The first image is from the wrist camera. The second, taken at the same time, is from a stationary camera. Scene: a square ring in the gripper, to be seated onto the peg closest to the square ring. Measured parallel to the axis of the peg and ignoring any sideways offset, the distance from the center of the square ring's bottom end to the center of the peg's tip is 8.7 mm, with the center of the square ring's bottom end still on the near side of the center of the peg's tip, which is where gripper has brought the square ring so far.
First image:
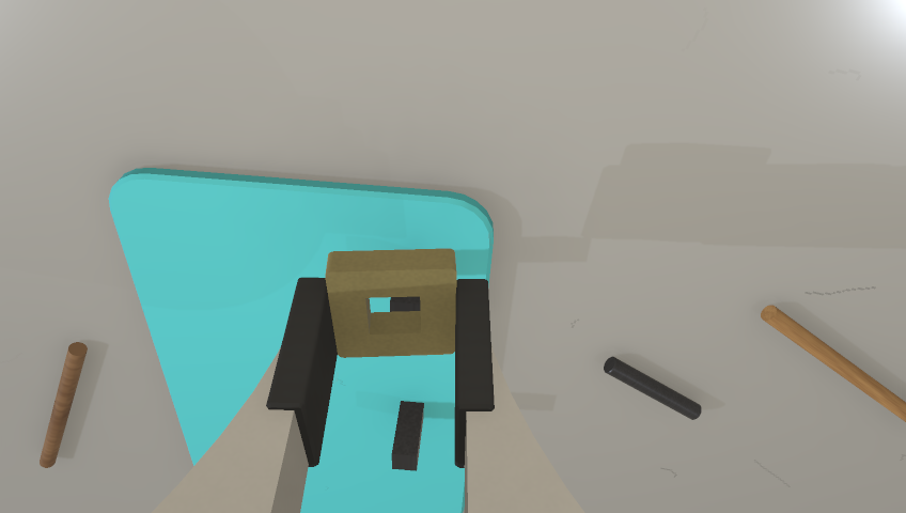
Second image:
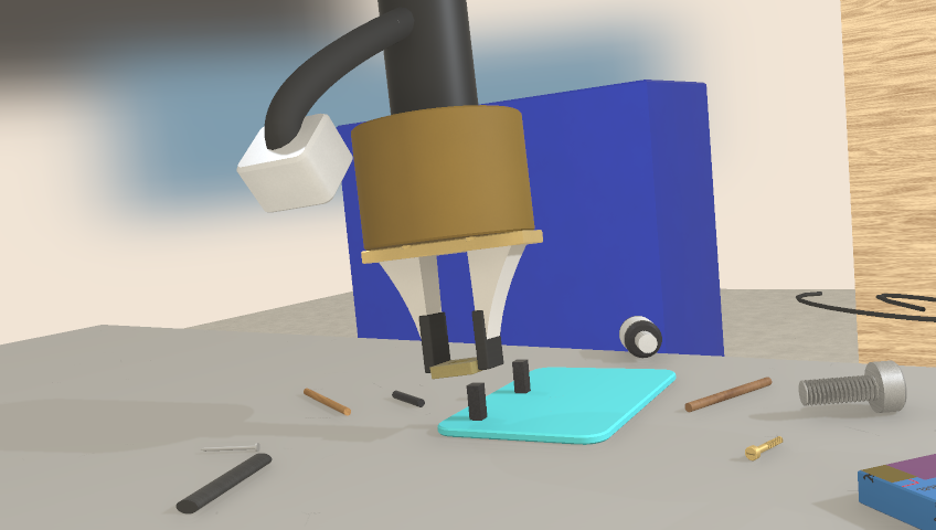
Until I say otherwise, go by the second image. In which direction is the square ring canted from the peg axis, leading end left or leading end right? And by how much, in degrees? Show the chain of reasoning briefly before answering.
Leading end at (462, 372)
10 mm back along its center line: (459, 352)
If it were straight, that would be at (460, 352)
The difference has a component of 1.6 px left
At about 2.12 px/mm, that's 1.6 / 2.12 = 0.8 mm
Its tail end leans asin(0.8 / 10) = 5° that way, so its leading end points right
=> Right, 5°
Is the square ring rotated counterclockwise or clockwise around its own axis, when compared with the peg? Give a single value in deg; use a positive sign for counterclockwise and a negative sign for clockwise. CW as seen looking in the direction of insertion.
2
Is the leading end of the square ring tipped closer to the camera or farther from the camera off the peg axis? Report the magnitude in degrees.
Closer, 6°
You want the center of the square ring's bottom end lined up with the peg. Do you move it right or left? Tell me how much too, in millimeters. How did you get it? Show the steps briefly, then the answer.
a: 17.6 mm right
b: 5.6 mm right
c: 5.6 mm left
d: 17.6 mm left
Leading end at (462, 372), peg at (475, 384)
Gap along the axis ≈ 8.7 mm
Pushed straight on, it lands at (464, 391)
Its miss has a component of 11.6 px left
Scale that way ≈ 2.08 px/mm
Offset = 11.6 / 2.08 = 5.6 mm
=> b
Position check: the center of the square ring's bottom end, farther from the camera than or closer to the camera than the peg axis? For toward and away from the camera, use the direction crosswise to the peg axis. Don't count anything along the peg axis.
Closer
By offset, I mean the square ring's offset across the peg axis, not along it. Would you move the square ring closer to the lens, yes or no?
No
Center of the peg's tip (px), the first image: (405, 314)
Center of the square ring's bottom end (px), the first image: (394, 293)
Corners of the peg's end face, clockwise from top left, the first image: (389, 301), (421, 304), (420, 327), (390, 324)
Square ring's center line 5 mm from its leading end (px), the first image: (394, 313)
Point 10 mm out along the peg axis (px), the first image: (399, 349)
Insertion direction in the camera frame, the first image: [0.07, -0.61, 0.79]
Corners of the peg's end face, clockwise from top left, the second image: (466, 385), (472, 382), (484, 382), (478, 385)
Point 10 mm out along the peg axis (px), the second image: (473, 364)
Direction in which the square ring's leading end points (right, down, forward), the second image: [0.17, 0.99, -0.01]
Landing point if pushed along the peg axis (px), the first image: (400, 264)
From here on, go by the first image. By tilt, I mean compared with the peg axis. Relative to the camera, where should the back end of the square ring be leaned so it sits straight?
Toward the camera
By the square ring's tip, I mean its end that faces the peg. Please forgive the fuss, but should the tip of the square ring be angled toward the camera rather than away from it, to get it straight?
No
